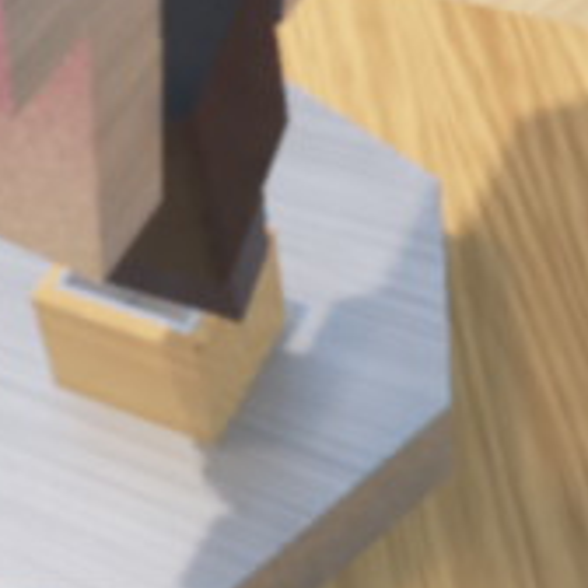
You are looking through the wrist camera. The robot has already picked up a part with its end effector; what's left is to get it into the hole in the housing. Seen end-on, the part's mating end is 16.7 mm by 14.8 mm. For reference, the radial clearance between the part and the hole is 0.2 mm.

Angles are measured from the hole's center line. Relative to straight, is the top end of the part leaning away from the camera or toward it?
It leans 16.3 degrees toward the camera.
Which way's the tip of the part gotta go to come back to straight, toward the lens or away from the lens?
Toward
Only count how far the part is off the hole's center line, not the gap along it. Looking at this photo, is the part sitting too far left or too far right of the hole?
It's sitting too far right.
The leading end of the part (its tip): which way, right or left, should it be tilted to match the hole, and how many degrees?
Left, 2.8°
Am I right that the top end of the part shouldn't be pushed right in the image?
No
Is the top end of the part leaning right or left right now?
Left
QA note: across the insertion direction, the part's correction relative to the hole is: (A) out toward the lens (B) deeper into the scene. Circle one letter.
B
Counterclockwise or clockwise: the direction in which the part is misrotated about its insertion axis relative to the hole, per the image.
counterclockwise
